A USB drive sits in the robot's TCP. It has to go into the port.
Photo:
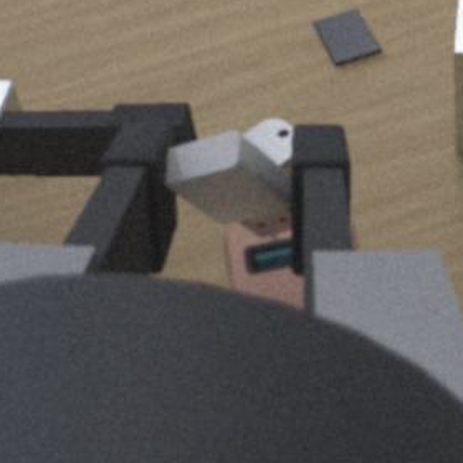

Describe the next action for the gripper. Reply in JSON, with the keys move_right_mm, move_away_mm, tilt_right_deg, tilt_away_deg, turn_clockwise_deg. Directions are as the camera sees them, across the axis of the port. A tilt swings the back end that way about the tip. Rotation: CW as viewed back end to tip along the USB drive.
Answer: {"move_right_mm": -3.4, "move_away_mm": 0.2, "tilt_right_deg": 22, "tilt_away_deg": -1, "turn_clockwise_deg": -10}
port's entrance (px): (277, 254)
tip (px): (284, 222)
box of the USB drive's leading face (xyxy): [259, 206, 310, 238]
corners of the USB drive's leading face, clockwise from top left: (259, 219), (310, 206), (310, 226), (259, 238)
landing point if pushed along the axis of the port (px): (292, 251)
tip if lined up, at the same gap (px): (268, 226)
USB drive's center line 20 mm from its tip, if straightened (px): (271, 172)
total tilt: 22°
